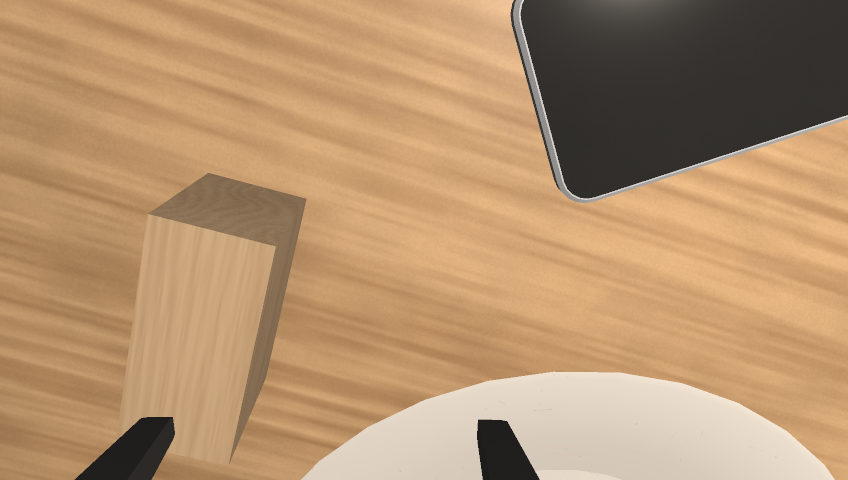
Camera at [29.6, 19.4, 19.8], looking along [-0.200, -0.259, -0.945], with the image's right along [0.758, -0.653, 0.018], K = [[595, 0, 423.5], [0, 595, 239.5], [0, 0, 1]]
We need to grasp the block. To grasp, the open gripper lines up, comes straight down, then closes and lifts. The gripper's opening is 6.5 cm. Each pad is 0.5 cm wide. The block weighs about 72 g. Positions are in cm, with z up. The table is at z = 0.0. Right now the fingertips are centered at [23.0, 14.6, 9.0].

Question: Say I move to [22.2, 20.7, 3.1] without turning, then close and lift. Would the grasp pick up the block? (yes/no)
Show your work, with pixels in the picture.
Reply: Open fingertips: [69, 175] and [300, 180]
Their height above the table: 3.1 cm
Way in: clear.
Between the pads: nothing. They close 0.3 cm to the side of it.
Answer: no
